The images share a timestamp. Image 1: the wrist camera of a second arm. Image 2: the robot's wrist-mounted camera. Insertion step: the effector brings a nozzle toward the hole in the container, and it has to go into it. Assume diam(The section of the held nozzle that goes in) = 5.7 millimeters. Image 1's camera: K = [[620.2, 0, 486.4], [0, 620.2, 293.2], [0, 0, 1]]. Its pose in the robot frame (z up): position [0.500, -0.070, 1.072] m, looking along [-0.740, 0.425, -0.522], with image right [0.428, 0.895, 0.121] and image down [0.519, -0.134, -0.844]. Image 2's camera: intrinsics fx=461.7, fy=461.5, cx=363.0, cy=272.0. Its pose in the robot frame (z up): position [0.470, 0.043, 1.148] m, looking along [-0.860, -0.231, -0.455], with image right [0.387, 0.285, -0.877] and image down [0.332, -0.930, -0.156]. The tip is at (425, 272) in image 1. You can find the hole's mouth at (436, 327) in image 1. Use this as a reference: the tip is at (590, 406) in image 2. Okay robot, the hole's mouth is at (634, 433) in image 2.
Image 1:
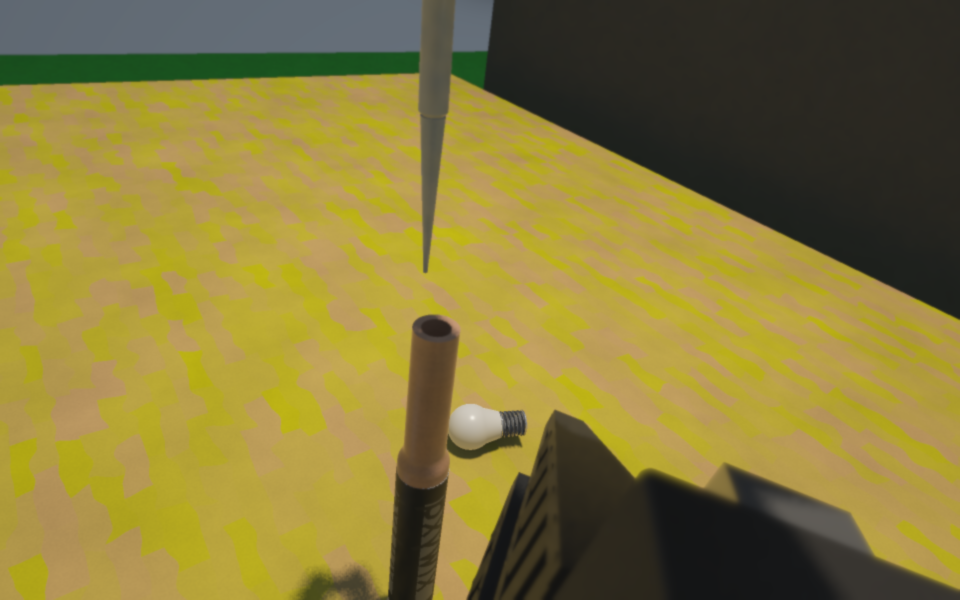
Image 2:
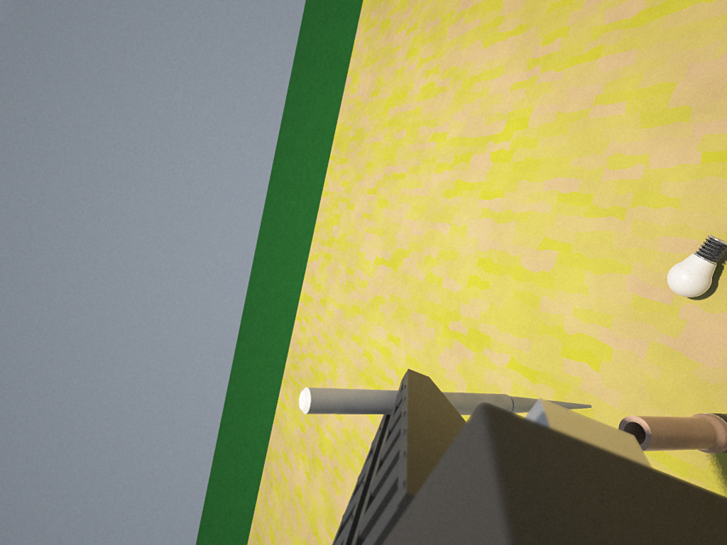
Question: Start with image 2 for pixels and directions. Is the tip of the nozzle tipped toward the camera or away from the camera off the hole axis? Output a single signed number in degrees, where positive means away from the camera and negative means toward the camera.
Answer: -1
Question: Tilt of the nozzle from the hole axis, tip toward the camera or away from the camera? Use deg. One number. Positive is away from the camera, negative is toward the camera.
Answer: -1
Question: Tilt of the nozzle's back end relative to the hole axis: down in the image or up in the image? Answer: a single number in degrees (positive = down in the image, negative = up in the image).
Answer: +1
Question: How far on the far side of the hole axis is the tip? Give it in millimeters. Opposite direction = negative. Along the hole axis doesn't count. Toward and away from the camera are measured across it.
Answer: +10
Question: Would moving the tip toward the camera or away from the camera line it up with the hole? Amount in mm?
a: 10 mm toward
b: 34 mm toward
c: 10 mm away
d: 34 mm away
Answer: a
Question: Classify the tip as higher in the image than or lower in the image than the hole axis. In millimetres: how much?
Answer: higher, 9 mm
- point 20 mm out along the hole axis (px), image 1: (443, 255)
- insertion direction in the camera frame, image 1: [-0.12, 0.84, 0.52]
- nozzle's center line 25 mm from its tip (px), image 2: (540, 405)
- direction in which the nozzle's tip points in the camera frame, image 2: [0.89, 0.14, 0.44]
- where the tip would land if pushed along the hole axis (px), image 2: (604, 406)
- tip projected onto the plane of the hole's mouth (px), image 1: (423, 298)
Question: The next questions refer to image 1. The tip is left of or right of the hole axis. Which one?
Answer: left
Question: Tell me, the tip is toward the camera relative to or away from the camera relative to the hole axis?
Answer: away
